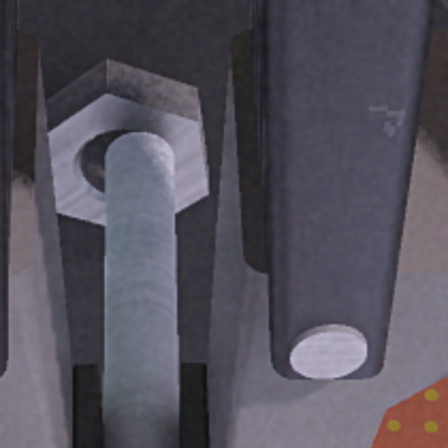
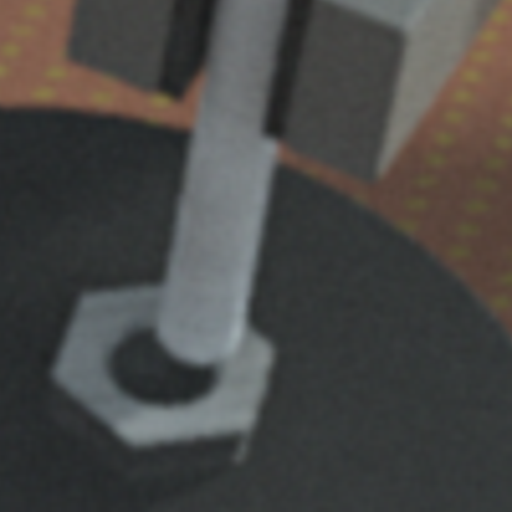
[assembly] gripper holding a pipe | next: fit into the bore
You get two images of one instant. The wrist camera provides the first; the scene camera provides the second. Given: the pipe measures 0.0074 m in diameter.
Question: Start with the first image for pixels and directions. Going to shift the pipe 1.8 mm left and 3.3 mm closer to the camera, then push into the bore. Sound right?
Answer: No. That move goes the wrong way. Shift the pipe 1.8 mm left and 3.3 mm farther from the camera. Then push it straight in.

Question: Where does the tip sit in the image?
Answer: (139, 158)

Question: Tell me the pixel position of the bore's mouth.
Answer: (123, 169)

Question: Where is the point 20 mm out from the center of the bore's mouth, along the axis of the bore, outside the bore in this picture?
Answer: (124, 312)

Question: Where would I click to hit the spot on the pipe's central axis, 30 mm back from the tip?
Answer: (141, 386)

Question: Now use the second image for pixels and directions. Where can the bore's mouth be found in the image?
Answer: (163, 362)

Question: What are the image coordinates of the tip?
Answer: (199, 332)

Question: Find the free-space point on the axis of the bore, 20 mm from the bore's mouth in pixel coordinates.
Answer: (191, 215)

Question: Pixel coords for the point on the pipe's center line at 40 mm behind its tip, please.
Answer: (255, 31)

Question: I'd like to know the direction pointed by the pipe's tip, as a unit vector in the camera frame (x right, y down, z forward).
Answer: [-0.18, 0.72, 0.67]

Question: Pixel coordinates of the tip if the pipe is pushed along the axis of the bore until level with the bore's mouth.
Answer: (196, 345)

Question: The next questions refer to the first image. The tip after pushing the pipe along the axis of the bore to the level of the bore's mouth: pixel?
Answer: (139, 145)
